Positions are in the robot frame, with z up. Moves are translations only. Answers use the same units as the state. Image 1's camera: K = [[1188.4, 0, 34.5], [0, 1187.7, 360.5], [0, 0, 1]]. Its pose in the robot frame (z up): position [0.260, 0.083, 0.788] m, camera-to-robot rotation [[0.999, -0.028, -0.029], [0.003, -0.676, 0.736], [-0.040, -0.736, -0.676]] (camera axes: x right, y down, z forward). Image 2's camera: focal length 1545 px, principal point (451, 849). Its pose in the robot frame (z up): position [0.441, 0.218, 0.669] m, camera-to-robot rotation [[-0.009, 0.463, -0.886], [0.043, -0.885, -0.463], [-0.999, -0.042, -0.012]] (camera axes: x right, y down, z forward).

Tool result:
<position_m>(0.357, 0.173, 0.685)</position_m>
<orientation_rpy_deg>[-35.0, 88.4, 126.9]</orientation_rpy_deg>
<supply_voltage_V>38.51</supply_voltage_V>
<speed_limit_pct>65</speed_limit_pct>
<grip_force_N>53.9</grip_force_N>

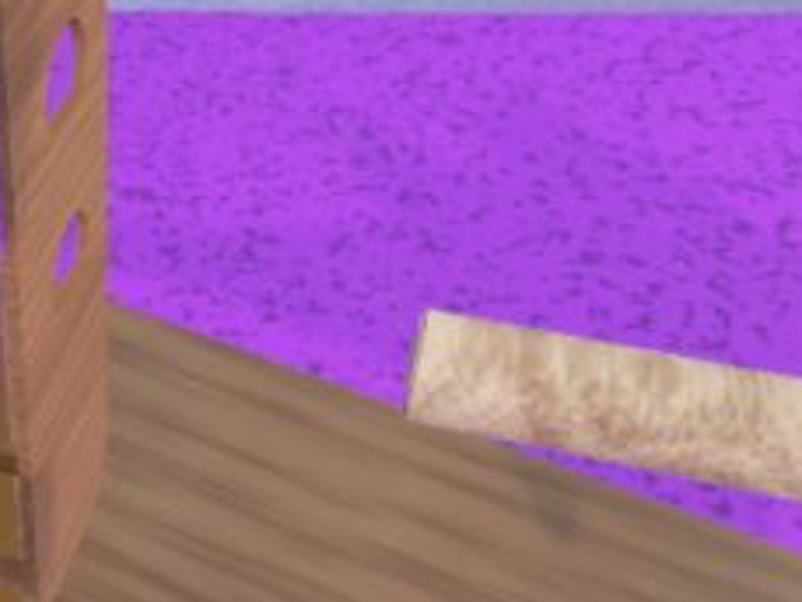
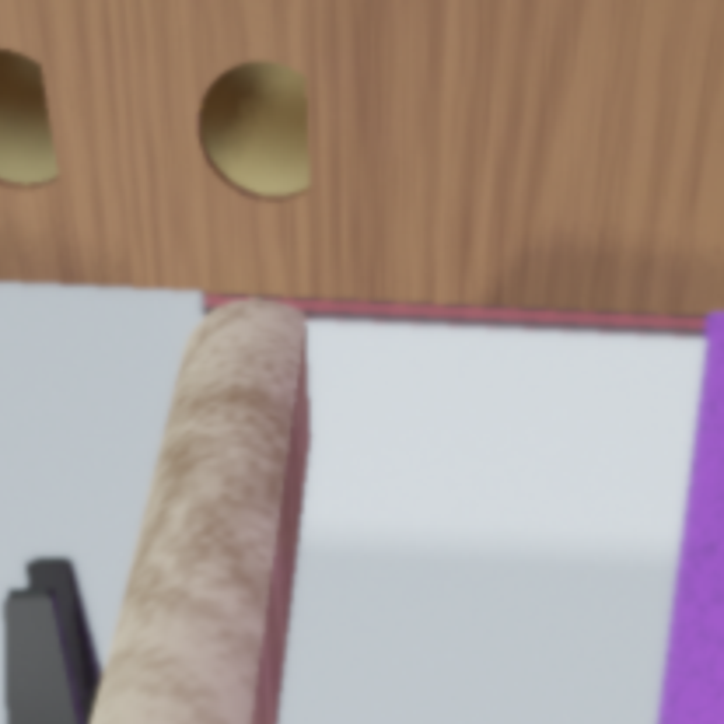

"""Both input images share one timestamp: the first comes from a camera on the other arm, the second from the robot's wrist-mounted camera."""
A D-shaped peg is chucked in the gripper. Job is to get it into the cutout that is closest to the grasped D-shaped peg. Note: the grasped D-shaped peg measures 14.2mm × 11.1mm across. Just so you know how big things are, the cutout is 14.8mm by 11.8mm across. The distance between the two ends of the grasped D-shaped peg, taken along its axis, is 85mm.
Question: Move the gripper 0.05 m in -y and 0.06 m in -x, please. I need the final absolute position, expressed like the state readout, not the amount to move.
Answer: (0.297, 0.123, 0.685)
